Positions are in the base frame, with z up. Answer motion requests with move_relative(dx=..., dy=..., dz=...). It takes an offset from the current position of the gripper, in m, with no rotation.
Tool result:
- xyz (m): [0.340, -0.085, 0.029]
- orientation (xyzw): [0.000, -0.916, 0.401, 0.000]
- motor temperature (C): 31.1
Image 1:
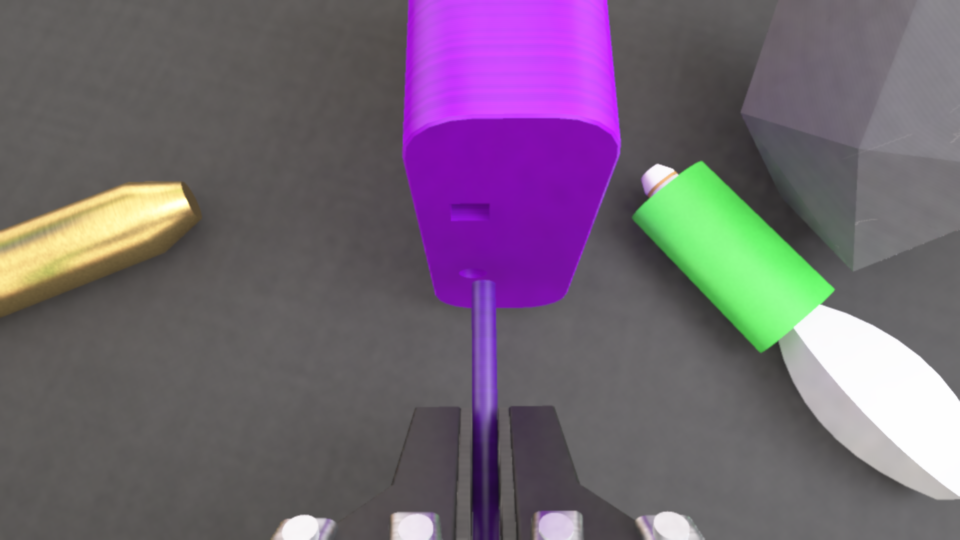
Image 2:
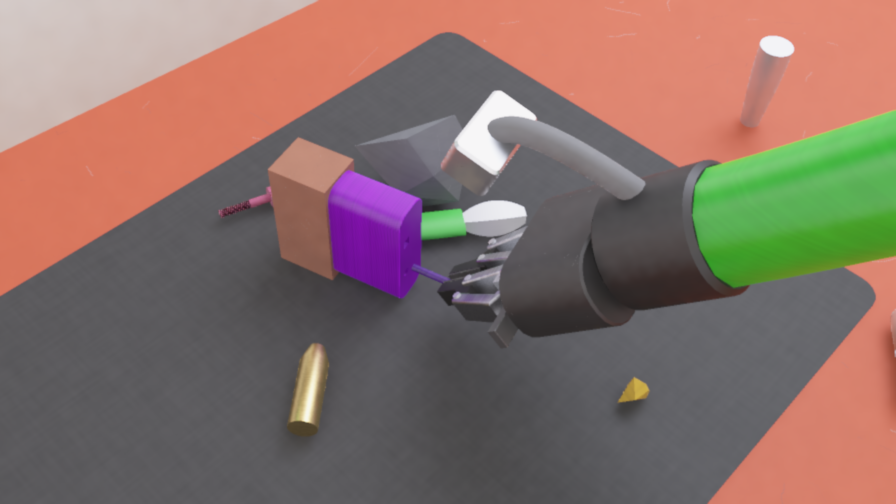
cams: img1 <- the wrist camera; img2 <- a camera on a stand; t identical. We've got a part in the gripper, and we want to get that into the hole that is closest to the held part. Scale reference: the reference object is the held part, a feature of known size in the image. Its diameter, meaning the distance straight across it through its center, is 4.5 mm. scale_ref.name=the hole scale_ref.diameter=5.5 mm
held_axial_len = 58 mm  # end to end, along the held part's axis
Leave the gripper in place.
move_relative(dx=0.000, dy=0.000, dz=0.000)
